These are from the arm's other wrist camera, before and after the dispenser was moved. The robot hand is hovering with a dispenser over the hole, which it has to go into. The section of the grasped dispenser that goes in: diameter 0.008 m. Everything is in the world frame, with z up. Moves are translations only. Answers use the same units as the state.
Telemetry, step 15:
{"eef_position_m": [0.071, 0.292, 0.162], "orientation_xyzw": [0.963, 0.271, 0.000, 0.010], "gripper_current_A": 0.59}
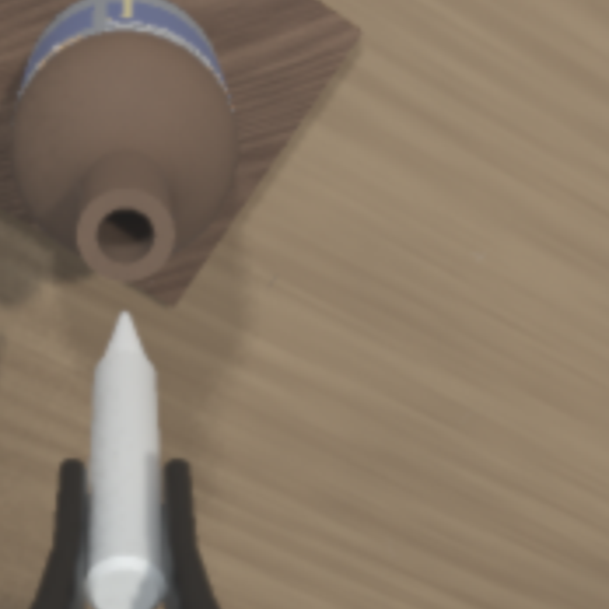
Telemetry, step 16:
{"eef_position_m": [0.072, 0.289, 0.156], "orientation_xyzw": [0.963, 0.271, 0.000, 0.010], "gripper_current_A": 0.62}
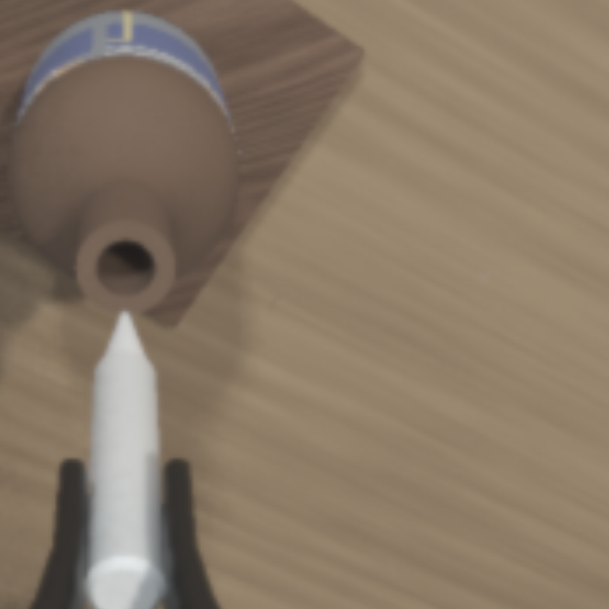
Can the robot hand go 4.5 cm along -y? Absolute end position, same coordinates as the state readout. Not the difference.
[0.072, 0.244, 0.156]

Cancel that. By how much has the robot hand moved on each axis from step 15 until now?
[0.001, -0.003, -0.006]
